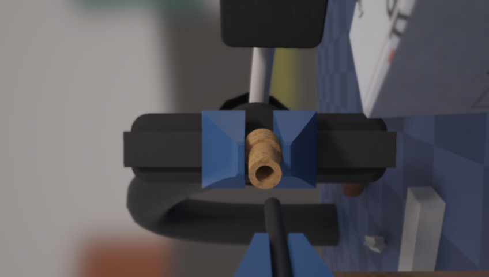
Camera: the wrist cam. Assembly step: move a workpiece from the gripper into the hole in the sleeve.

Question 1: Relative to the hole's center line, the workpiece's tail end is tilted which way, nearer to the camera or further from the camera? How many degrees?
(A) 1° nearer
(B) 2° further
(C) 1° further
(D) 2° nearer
D
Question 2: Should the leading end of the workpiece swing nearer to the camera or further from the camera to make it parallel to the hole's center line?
Nearer
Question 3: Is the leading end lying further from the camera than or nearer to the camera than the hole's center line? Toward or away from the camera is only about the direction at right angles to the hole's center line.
Further
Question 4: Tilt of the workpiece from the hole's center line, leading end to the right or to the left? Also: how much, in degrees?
0°
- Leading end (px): (272, 204)
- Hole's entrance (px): (265, 174)
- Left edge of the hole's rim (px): (255, 175)
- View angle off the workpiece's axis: 30°
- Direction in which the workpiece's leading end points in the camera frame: [0.01, -0.33, 0.95]
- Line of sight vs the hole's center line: 27°
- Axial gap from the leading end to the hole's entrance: 15 mm
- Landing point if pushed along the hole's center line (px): (268, 178)
